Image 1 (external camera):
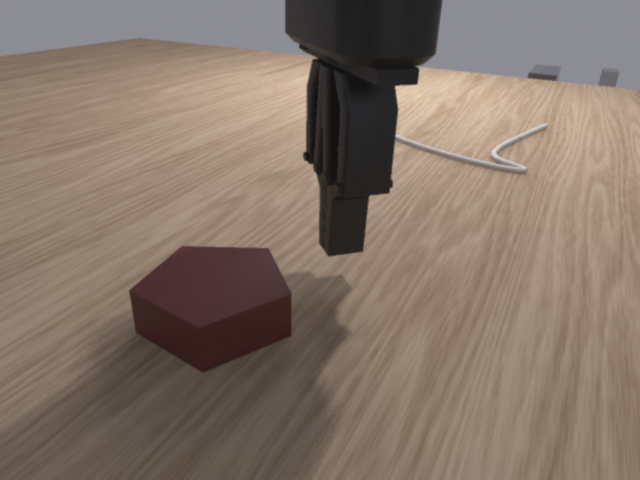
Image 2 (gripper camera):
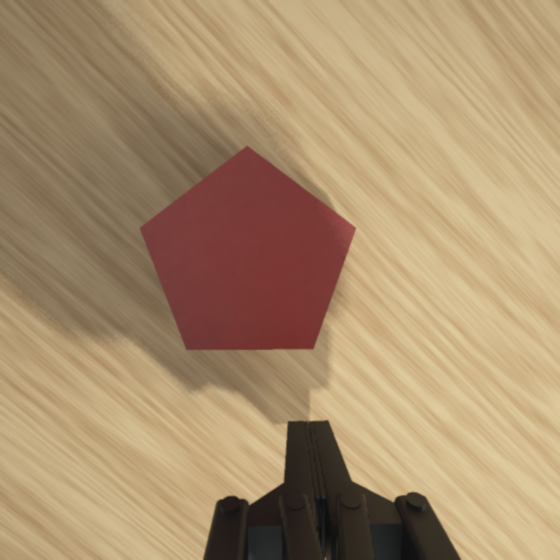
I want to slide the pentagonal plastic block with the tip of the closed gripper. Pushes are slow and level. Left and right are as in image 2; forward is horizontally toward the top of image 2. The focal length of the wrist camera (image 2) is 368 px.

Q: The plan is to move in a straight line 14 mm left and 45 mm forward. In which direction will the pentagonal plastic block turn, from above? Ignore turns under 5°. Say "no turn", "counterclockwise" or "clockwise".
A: no turn

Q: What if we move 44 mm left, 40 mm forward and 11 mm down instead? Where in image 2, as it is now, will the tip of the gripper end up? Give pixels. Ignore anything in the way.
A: [183, 324]

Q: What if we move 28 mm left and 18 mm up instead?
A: [217, 481]

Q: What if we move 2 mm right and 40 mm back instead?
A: [311, 545]

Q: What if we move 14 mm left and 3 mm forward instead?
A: [266, 437]
